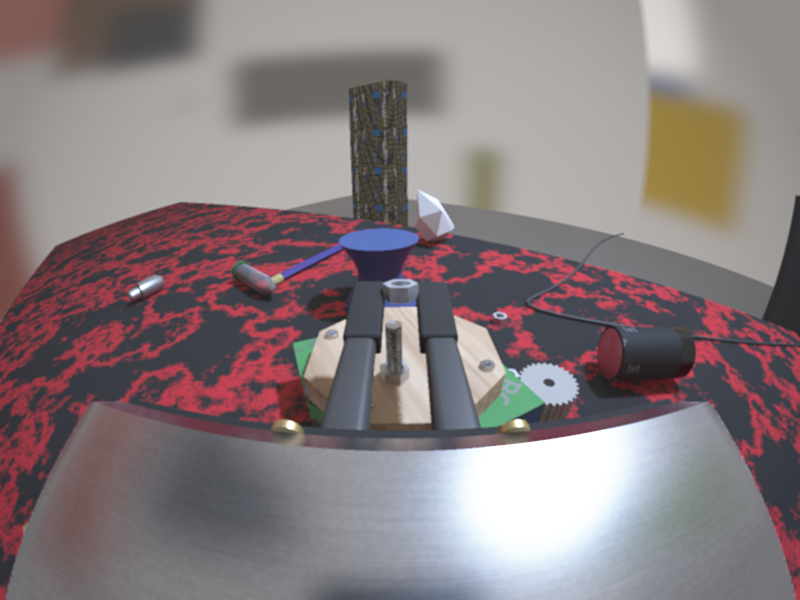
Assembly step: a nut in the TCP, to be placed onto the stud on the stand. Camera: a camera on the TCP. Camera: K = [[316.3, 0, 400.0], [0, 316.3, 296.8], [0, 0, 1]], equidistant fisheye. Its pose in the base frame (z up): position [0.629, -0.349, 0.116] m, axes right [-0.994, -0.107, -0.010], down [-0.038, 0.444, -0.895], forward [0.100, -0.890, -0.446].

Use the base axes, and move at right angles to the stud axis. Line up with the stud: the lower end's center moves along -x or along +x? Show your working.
Move right ≈ -2.5 mm, along [-0.99, -0.13, 0.00]
Move to the far side ≈ 2.1 mm, along [0.13, -0.99, 0.00]
x: -2.5 × -0.99 + 2.1 × 0.13 = 2.7 mm
Answer: +x
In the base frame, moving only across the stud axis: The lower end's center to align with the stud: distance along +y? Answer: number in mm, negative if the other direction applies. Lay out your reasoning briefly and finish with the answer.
Move right ≈ -2.5 mm, along [-0.99, -0.13, 0.00]
Move to the far side ≈ 2.1 mm, along [0.13, -0.99, 0.00]
y: -2.5 × -0.13 + 2.1 × -0.99 = -1.8 mm
Answer: -1.8
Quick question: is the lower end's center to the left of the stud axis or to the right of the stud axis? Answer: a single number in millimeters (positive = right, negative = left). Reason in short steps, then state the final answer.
Lower end at [400, 299], stud at [393, 324]
Gap along the axis ≈ 10.4 mm
Pushed straight on, it lands at [401, 327]
Its miss has a component of 7.7 px right
Scale that way ≈ 3.01 px/mm
Offset = 7.7 / 3.01 = 2.6 mm
Answer: 2.6
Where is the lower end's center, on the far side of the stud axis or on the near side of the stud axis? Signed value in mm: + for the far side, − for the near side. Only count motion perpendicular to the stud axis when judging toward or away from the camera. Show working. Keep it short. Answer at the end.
Lower end at [400, 299], stud at [393, 324]
Gap along the axis ≈ 10.4 mm
Pushed straight on, it lands at [401, 327]
Its miss has a component of 3.3 px to the near side
Scale that way ≈ 1.57 px/mm
Offset = 3.3 / 1.57 = 2.1 mm
Answer: -2.1
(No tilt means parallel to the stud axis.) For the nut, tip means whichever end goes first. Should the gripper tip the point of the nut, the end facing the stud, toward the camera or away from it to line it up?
Away from it
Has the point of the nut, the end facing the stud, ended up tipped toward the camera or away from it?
Toward the camera
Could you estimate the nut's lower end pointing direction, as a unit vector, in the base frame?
[-0.03, 0.16, -0.99]
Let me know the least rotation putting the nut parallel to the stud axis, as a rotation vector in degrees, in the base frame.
[-9, -2, 0]
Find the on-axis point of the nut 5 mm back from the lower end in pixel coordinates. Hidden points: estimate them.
[400, 283]
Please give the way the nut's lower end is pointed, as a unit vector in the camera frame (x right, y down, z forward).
[0.02, 0.96, 0.29]
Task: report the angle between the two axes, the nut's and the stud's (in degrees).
9
